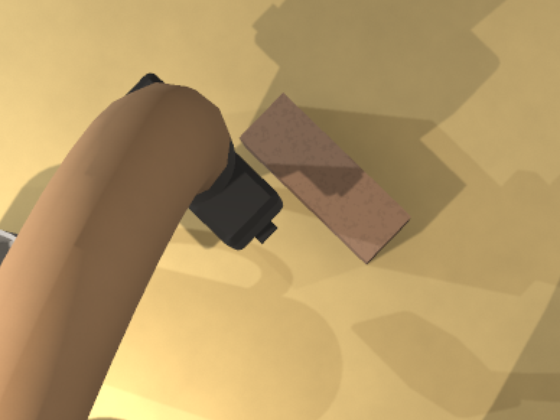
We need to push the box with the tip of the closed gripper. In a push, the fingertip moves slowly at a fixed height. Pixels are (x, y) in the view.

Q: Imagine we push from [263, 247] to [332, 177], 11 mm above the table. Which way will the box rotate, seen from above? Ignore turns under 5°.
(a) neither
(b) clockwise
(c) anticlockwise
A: a
